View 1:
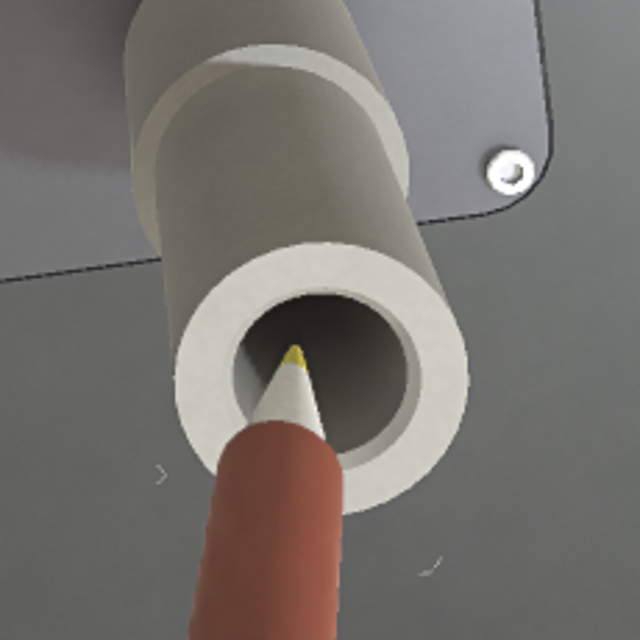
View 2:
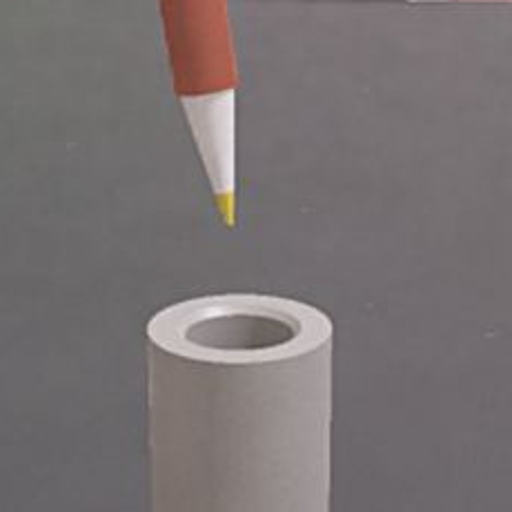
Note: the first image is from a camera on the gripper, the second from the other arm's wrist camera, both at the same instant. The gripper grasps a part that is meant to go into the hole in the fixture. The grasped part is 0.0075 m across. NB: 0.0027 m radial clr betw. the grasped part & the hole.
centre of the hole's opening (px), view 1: (321, 381)
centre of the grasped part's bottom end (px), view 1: (295, 350)
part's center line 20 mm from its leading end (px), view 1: (276, 514)
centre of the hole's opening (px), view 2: (239, 327)
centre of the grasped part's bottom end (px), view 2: (229, 224)
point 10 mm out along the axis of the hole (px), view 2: (238, 245)
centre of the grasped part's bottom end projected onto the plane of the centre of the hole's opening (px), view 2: (230, 302)
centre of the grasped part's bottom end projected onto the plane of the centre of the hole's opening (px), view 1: (279, 283)
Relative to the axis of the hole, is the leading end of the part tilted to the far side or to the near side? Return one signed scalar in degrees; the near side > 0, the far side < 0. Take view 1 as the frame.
-3
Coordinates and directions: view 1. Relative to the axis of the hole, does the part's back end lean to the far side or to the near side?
near side
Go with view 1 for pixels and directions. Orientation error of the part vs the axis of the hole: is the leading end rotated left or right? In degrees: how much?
9 degrees right
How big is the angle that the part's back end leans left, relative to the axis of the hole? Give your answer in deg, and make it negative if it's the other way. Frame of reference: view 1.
9
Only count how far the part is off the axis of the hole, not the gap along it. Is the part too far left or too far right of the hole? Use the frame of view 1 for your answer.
left
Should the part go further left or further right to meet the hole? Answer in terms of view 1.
right
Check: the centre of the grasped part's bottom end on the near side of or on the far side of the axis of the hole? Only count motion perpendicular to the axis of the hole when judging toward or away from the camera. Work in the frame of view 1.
near side
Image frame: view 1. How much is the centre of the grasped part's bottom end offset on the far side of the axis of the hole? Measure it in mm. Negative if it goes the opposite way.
-8.0
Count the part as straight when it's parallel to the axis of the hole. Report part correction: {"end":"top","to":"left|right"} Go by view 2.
{"end":"top","to":"right"}
